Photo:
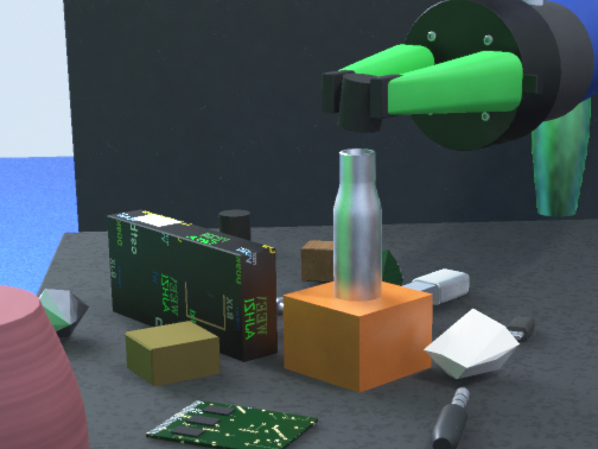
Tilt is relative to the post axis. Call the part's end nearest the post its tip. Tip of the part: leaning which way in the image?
Left
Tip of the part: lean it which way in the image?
Right
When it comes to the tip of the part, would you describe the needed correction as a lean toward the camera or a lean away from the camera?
Toward
